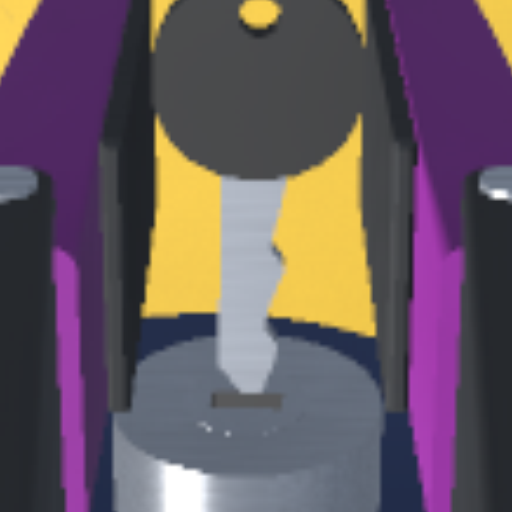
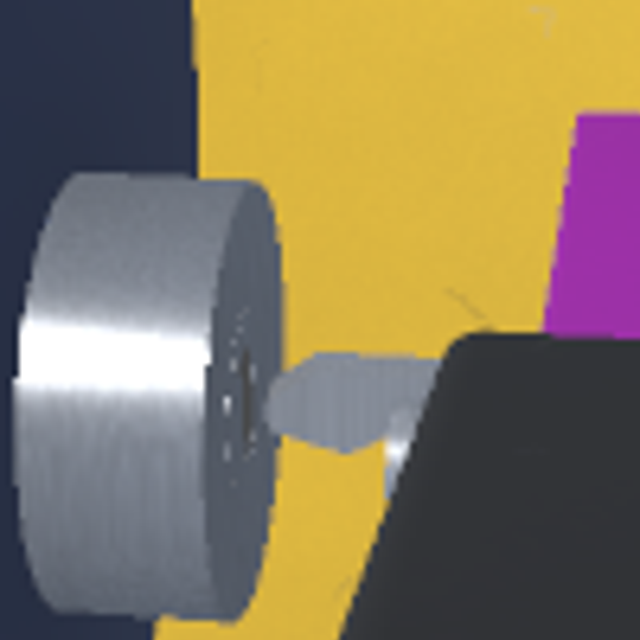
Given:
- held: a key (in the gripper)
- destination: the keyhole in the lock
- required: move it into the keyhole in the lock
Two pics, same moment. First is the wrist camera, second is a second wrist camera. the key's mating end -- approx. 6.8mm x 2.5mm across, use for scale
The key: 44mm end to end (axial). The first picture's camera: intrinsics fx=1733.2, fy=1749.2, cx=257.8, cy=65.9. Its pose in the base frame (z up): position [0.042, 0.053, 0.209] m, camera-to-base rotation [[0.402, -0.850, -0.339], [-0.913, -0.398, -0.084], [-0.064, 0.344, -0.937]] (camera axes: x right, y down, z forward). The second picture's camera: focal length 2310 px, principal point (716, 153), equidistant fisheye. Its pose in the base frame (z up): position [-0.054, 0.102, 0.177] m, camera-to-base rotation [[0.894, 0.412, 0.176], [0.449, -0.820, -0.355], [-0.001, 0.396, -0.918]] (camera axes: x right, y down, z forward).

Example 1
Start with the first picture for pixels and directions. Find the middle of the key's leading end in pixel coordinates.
(251, 386)

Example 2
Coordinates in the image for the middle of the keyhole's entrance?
(247, 400)

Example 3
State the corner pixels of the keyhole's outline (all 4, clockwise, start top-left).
(212, 391), (283, 393), (281, 409), (210, 407)

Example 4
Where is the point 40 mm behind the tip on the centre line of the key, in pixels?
(259, 13)

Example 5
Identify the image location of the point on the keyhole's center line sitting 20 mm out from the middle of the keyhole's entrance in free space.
(246, 223)

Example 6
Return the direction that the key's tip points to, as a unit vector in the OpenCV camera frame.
[-0.02, 0.95, 0.32]

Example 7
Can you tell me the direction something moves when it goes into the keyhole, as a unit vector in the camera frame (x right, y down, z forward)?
[0.00, 0.94, 0.34]

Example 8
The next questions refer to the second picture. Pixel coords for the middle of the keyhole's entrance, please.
(247, 402)

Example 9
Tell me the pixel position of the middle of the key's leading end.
(269, 404)

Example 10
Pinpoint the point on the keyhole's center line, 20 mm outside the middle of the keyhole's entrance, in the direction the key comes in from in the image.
(563, 419)

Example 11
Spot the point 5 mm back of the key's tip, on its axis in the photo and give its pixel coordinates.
(347, 409)

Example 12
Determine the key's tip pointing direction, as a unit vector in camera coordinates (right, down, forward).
[-1.00, -0.05, -0.06]

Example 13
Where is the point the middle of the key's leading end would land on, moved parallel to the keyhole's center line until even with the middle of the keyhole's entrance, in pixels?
(249, 403)

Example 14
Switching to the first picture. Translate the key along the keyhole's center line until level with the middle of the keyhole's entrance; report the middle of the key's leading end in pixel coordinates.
(251, 397)

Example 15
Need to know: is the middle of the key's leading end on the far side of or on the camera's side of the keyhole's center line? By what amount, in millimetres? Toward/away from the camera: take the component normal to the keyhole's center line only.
Far side, 1 mm

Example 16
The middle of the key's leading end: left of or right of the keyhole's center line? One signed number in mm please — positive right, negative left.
0

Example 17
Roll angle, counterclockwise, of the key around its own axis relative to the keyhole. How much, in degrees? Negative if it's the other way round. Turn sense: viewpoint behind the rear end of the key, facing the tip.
4

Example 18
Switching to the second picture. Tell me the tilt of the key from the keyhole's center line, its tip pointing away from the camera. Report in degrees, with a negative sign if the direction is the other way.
-2

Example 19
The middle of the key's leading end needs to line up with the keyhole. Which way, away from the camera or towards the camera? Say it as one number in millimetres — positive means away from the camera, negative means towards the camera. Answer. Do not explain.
-1
